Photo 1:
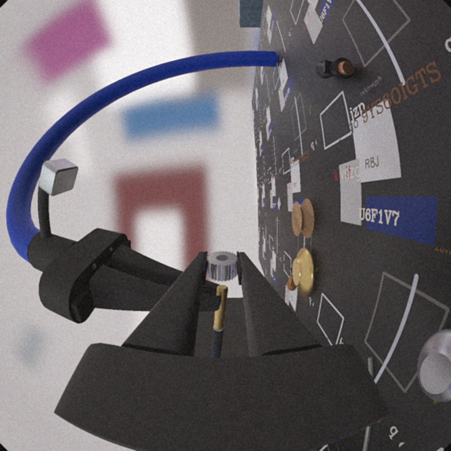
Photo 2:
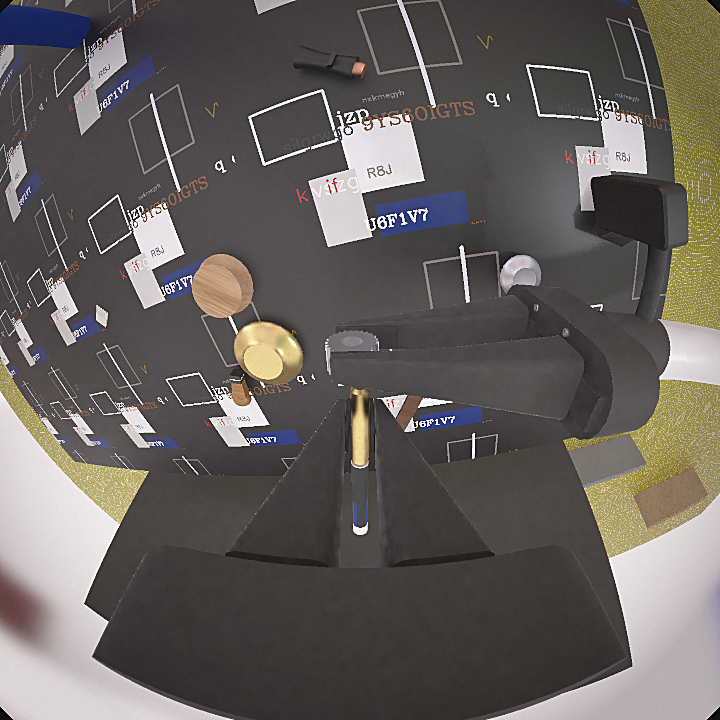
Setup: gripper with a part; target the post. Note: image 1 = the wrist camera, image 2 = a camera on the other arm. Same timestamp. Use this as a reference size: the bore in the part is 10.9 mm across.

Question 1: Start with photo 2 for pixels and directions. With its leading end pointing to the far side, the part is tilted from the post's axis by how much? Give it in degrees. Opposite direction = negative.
4
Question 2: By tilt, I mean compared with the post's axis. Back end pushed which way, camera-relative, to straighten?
Away from the camera.
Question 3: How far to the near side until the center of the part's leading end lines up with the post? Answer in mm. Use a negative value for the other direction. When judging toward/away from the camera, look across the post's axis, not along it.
-1.4
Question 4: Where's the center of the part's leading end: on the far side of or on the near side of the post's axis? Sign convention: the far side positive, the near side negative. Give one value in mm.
-1.4
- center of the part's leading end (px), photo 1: (222, 273)
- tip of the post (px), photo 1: (222, 286)
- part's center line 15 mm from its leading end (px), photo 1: (222, 258)
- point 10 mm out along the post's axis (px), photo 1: (223, 278)
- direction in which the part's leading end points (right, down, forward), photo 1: [-0.01, 0.94, 0.33]
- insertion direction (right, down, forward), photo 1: [-0.08, 0.93, 0.35]
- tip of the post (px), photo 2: (359, 387)
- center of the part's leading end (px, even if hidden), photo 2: (353, 367)
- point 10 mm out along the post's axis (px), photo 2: (359, 371)
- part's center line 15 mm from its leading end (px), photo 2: (351, 342)
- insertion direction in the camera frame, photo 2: [0.00, 0.89, 0.45]
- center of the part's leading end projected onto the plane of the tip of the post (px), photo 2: (353, 388)
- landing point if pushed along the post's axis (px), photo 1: (221, 284)
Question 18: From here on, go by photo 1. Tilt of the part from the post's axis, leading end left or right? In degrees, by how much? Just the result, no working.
right, 4°
